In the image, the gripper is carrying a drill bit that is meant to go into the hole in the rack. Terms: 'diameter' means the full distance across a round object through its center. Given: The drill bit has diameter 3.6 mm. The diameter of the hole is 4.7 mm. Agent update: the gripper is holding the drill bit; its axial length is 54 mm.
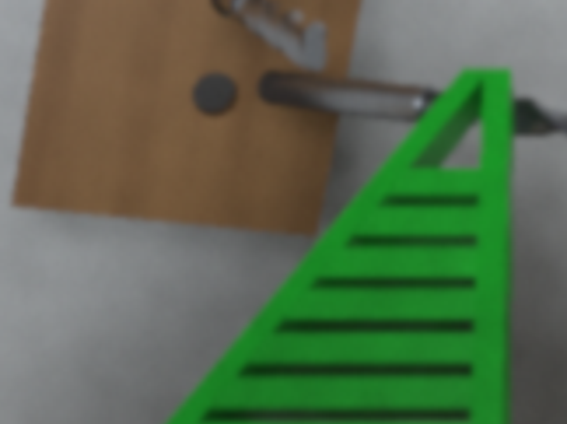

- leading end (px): (269, 87)

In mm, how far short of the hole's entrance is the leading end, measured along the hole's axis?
Unclear from nearly end-on: about 0 to 11 mm. A look from the side would settle it.

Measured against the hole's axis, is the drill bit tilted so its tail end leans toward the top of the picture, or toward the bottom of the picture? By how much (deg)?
up, 2.4°

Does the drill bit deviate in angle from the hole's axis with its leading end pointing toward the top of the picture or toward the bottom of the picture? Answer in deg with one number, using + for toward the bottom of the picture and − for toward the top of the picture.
+2.4
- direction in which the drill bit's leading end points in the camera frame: [-0.77, -0.08, 0.63]
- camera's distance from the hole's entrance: 12.9 cm

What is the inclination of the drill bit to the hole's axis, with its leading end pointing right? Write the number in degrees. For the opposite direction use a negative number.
-26.7

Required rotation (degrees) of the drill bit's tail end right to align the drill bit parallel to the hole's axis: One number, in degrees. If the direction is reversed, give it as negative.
-26.7
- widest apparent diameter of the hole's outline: 46 px
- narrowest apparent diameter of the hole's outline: 44 px
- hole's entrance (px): (215, 94)
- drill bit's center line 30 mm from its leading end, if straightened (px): (333, 146)

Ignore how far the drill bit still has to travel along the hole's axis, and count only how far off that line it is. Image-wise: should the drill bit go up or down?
Down

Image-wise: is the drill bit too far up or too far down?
Too far up

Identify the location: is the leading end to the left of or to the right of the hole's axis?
right

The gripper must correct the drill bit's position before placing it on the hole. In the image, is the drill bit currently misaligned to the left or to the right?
To the right
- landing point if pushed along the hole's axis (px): (266, 84)
